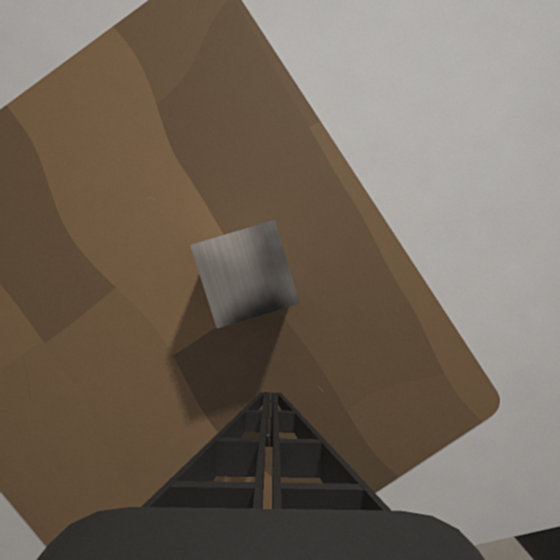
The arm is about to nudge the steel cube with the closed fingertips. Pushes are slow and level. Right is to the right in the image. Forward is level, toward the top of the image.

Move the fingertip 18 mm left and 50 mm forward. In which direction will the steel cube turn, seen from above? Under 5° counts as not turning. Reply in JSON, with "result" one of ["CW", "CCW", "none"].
{"result": "CW"}

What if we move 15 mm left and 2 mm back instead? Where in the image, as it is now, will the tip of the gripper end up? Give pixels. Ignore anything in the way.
(239, 402)

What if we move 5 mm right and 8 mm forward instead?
(282, 381)

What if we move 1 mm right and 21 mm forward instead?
(273, 354)

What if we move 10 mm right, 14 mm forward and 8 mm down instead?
(290, 362)
